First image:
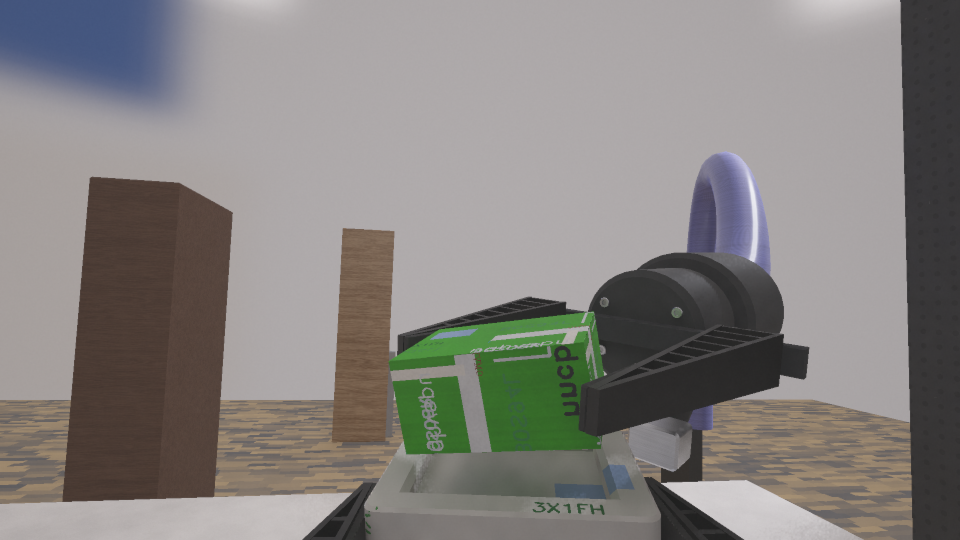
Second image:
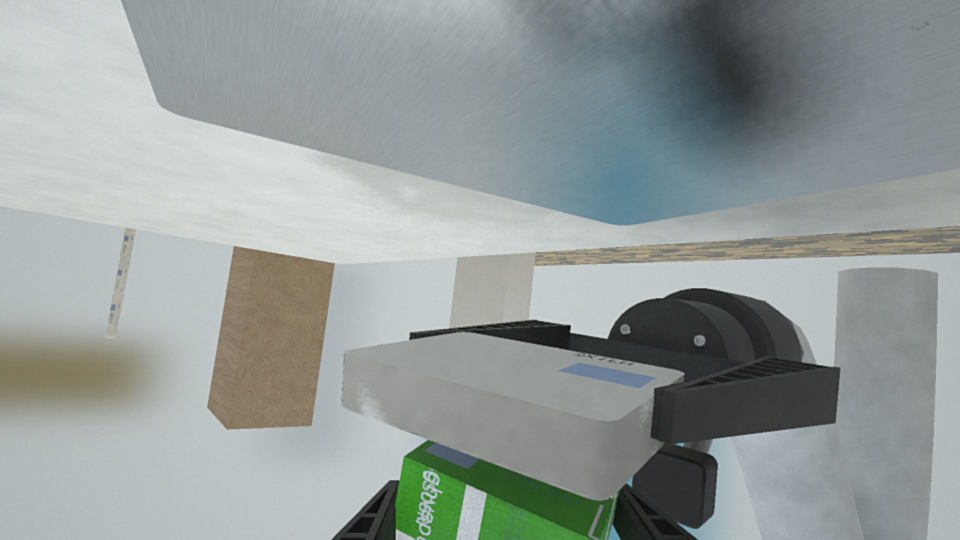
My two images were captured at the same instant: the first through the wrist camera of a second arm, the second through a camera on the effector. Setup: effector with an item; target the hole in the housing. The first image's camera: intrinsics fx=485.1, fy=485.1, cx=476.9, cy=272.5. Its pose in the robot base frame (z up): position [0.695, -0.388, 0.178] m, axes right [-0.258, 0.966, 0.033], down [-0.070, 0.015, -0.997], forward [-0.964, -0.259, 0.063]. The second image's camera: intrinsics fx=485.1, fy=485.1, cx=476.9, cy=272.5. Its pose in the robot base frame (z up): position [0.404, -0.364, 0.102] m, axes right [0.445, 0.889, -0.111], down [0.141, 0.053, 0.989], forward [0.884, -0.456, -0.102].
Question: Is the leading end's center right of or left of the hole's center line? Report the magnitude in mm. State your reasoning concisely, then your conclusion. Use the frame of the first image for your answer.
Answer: Leading end at (513, 422), hole at (510, 458)
Gap along the axis ≈ 15.1 mm
Pushed straight in, it lands at (514, 469)
Its miss has a component of 3.8 px right
Scale that way ≈ 3.12 px/mm
Offset = 3.8 / 3.12 = 1.2 mm
=> right, 1.2 mm
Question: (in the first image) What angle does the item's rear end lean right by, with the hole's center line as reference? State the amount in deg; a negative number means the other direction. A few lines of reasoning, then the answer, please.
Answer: Leading end at (513, 422)
20 mm back along its center line: (502, 359)
If it were straight, that would be at (512, 358)
The difference has a component of 9.5 px left
At about 3.26 px/mm, that's 9.5 / 3.26 = 2.9 mm
Its rear end leans asin(2.9 / 20) = 8° that way, so its leading end points right
=> -8
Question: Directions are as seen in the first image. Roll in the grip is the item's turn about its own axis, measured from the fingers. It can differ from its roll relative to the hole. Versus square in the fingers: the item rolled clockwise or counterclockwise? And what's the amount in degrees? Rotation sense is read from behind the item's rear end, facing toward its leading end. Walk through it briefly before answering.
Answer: Across its leading end, its midline runs from (432, 426) to (604, 417)
Square in the fingers, that would run from (452, 411) to (592, 435)
So it's rolled about 25° counterclockwise
=> counterclockwise, 25 degrees
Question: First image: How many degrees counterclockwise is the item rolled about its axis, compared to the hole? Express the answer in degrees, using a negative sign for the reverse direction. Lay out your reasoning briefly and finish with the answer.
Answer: Across its leading end, its midline runs from (432, 426) to (604, 417)
Matched to the hole, that would run from (427, 433) to (603, 410)
So it's rolled about 11° clockwise
=> -11
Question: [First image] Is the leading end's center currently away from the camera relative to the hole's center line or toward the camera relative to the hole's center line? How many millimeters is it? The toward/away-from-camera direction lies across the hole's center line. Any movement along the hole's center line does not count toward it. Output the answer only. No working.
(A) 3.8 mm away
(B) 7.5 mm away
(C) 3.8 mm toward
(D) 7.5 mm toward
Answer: D
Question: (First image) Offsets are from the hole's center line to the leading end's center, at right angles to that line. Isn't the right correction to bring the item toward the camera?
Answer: No
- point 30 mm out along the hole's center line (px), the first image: (508, 368)
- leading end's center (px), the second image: (519, 464)
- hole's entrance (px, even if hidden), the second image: (503, 418)
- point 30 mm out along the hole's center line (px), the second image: (497, 522)
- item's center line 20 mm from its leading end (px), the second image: (506, 525)
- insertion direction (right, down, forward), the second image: [0.06, -1.00, -0.04]
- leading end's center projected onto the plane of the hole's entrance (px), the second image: (522, 413)
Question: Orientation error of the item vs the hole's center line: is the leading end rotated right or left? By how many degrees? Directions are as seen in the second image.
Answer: right, 7 degrees
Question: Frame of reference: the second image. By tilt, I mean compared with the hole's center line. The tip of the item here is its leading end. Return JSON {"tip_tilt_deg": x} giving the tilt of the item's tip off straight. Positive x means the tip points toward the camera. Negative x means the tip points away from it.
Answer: {"tip_tilt_deg": 5}
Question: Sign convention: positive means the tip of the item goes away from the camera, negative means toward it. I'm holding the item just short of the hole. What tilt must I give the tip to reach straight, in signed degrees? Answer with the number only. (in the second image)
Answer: 5
